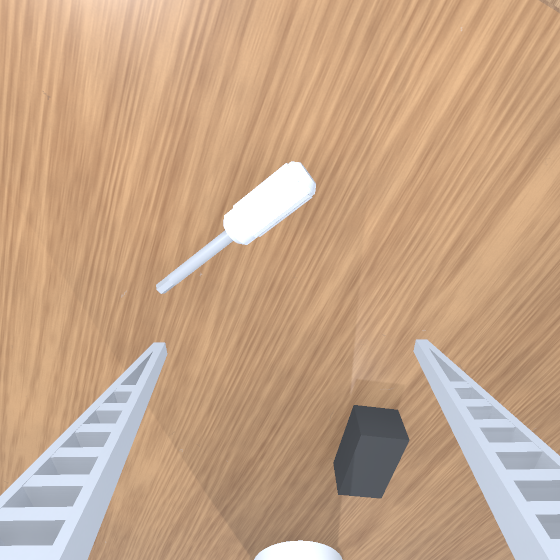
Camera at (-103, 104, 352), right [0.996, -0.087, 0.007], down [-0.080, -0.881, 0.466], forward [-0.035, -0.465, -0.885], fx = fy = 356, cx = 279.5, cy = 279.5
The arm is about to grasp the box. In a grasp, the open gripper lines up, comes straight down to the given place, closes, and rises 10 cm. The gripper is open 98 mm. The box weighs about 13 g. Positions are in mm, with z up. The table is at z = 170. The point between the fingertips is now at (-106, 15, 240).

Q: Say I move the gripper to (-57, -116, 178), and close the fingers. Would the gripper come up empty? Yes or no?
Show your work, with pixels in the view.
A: Open fingertips: (300, 433) and (437, 432)
Their height above the table: 8 mm
Way in: clear.
The fingers overlap it by 17 mm from their tips.
Width at the pads: 33 mm
Once gripped, the pads press on it about 5° from head-on.
Weight: about 13 g
Center of mass: (367, 452), 16 mm horizontally from the middle of where it's gripped
The pads can hold that.
Answer: No

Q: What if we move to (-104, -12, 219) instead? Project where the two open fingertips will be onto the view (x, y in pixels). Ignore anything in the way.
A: (194, 364) and (397, 362)

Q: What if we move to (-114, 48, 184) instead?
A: (164, 223) and (363, 221)

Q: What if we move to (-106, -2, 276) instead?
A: (148, 458) and (447, 455)

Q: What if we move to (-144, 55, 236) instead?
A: (37, 260) and (312, 257)

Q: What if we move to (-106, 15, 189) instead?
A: (193, 286) and (381, 284)

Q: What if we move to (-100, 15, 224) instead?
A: (188, 325) and (414, 323)
